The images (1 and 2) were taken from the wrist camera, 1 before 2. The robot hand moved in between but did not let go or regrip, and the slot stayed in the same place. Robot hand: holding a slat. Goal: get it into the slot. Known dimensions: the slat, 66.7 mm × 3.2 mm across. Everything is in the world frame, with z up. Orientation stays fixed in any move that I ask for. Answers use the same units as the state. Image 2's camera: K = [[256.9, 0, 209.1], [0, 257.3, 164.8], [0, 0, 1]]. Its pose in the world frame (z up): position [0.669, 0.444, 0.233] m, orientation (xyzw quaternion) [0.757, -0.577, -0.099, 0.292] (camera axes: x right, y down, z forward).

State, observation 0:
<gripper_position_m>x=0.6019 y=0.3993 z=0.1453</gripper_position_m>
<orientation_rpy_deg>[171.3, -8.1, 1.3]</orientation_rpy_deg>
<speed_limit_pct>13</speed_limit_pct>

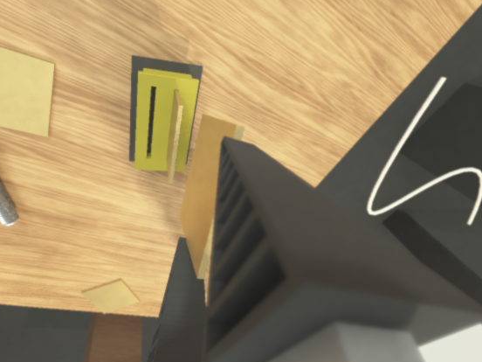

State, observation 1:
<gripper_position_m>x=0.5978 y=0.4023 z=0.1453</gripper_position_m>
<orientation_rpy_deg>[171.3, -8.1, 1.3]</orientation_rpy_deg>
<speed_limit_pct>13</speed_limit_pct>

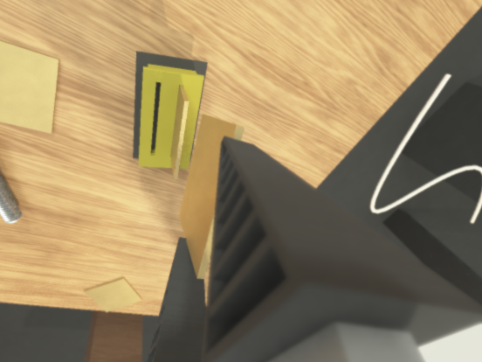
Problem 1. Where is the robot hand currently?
x=0.5978 y=0.4023 z=0.1453
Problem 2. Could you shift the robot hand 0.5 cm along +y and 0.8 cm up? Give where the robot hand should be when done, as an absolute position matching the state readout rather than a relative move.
x=0.5978 y=0.4073 z=0.1533
